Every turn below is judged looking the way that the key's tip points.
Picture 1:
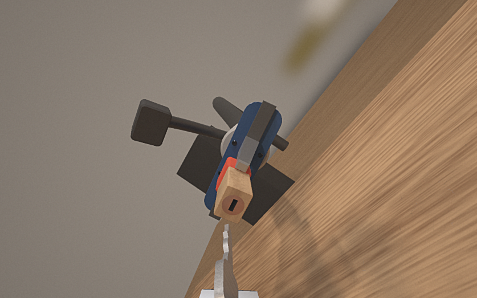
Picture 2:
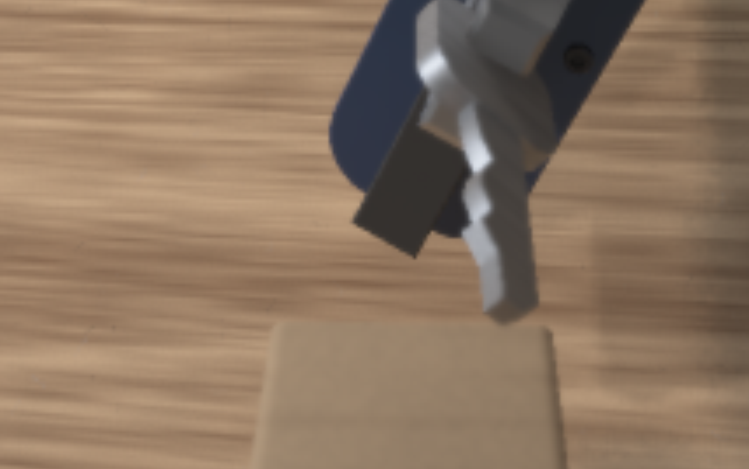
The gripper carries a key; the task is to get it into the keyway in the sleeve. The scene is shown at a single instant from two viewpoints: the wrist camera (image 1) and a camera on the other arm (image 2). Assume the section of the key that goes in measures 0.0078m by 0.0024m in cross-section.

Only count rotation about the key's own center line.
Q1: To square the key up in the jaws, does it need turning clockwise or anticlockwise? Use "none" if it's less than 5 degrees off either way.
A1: clockwise
